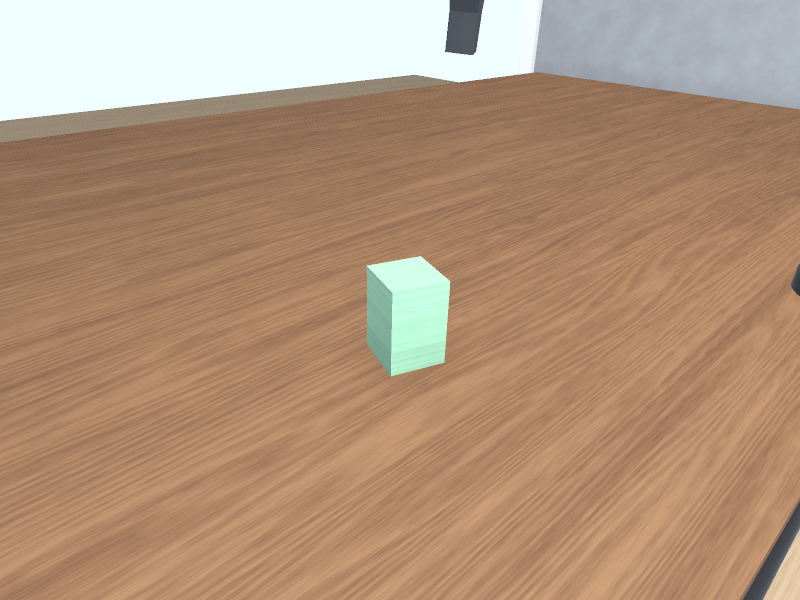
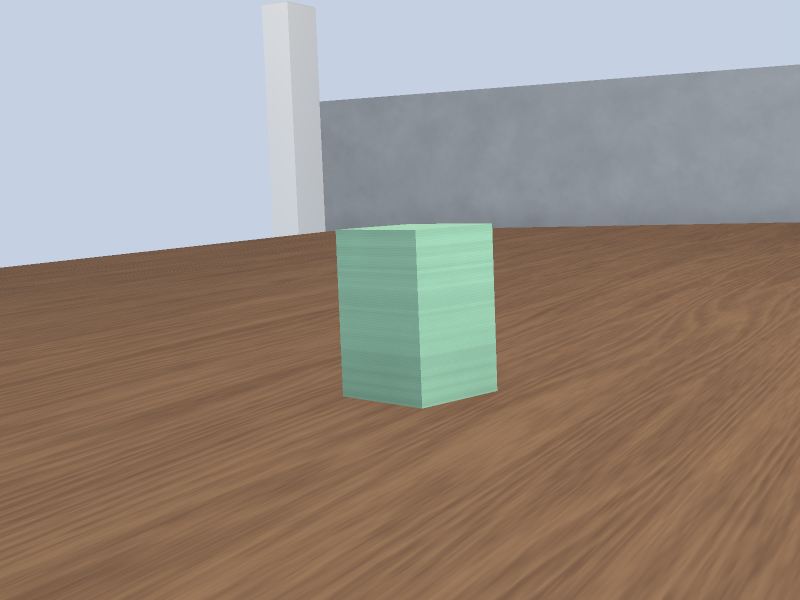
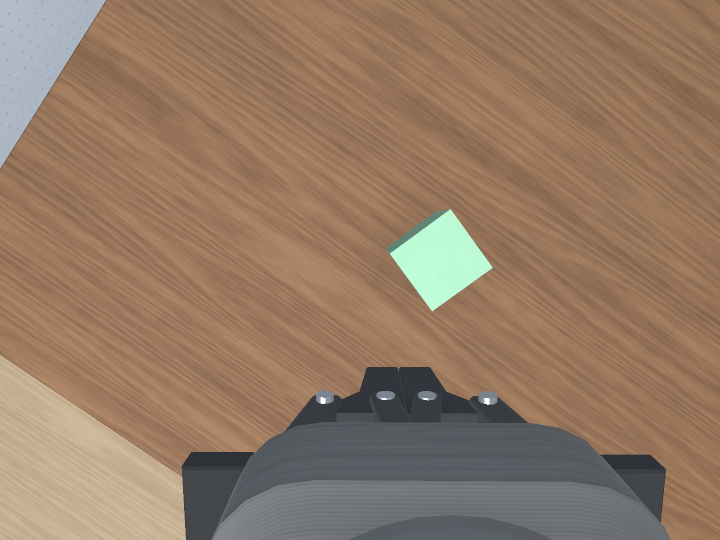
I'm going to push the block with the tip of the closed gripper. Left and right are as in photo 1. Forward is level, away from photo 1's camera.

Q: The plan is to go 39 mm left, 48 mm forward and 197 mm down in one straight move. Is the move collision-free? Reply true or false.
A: false
